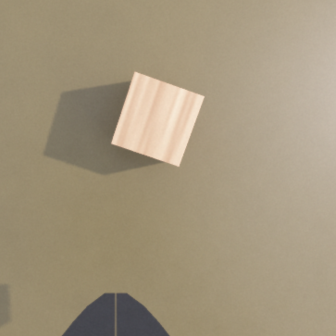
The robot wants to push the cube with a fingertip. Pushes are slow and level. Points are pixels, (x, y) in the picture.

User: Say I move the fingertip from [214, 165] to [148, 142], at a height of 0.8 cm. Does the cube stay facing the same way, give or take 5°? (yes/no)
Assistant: no

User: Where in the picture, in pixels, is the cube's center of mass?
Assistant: [153, 121]

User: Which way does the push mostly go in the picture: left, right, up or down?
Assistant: left
